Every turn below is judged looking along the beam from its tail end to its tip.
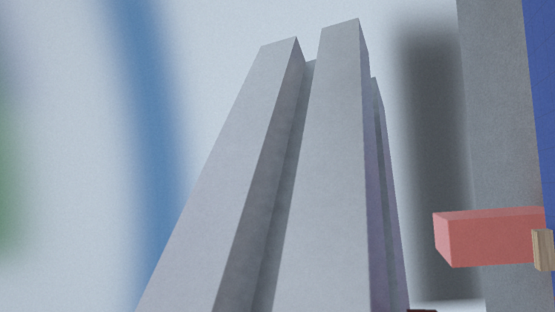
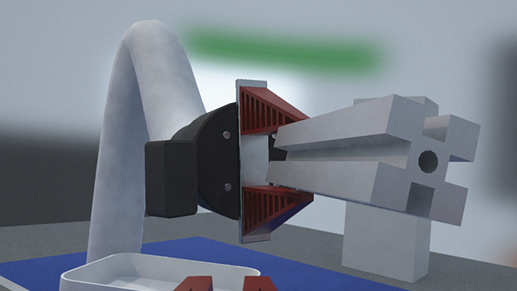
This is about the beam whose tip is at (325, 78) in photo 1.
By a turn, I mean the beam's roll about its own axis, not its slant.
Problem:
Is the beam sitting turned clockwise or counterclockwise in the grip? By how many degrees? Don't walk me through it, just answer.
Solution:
counterclockwise, 16°
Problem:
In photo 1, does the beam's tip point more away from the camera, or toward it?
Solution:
away
